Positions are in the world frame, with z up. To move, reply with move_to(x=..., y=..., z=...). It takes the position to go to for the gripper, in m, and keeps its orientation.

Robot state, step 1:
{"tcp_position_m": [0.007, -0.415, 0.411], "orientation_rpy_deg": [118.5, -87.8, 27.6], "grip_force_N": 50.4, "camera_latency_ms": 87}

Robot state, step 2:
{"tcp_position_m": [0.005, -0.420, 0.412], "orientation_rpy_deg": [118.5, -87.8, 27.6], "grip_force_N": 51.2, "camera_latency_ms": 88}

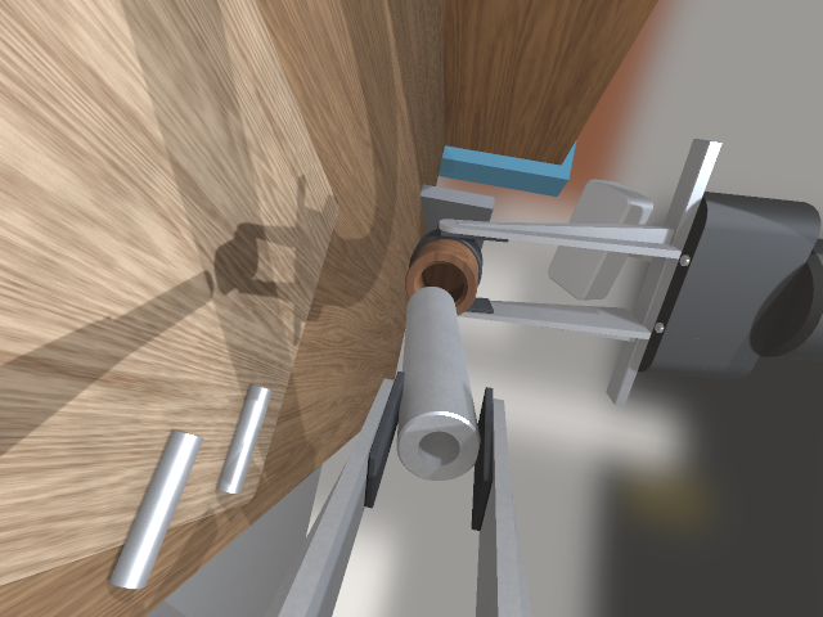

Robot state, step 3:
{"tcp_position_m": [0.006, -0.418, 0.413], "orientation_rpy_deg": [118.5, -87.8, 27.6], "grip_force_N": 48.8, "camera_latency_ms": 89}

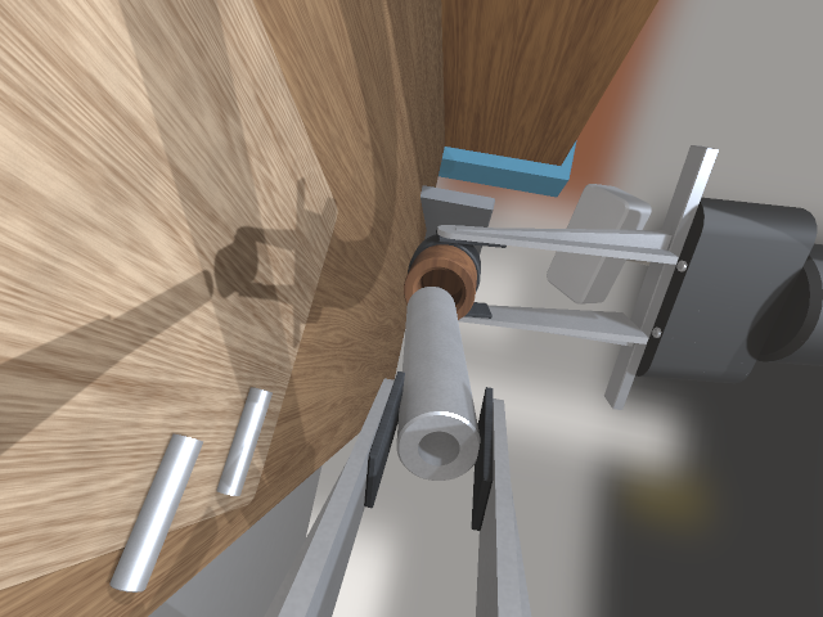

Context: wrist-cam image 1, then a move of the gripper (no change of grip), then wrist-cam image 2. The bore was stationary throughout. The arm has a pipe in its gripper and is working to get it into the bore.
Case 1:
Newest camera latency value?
89 ms
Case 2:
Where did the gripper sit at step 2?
[0.005, -0.420, 0.412]
